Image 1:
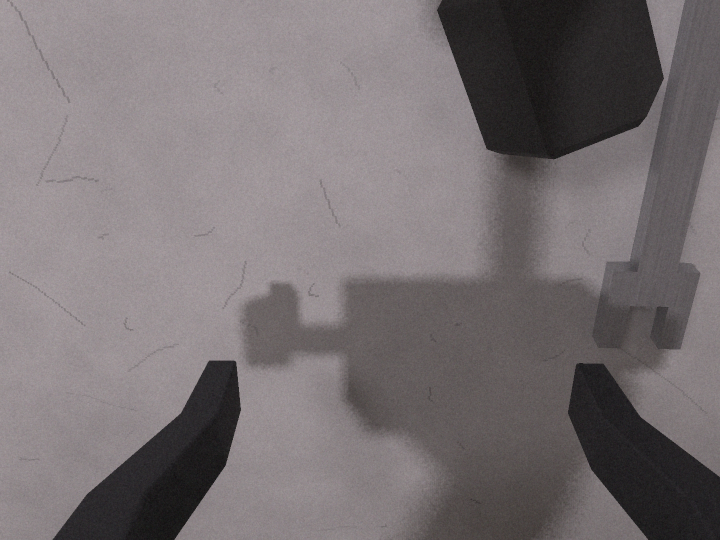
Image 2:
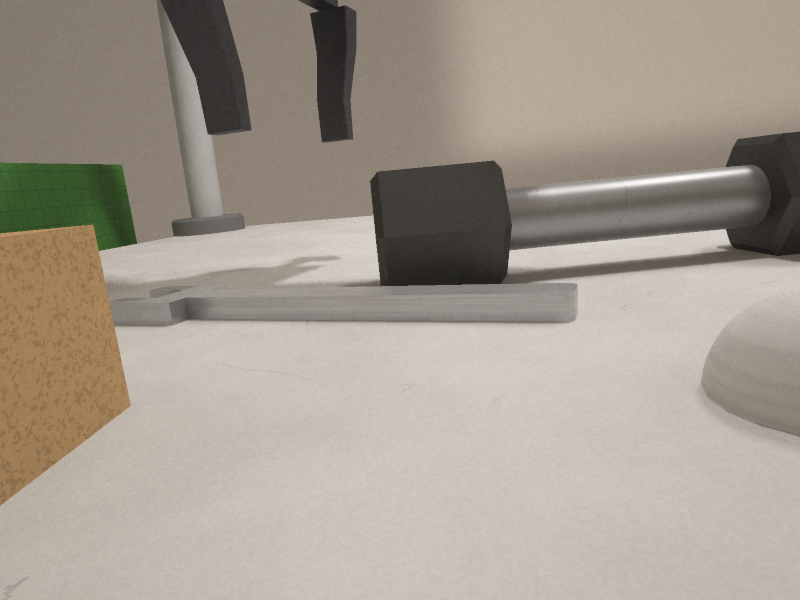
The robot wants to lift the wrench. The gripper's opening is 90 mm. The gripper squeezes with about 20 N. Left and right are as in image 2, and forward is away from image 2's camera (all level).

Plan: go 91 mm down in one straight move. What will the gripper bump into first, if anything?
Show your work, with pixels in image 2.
Path of the gripper's tip: (292, 137) to (315, 315)
Height above the table: 67 mm to -24 mm
After 68 mm, a finger hits the table at (274, 291).
Answer: The table
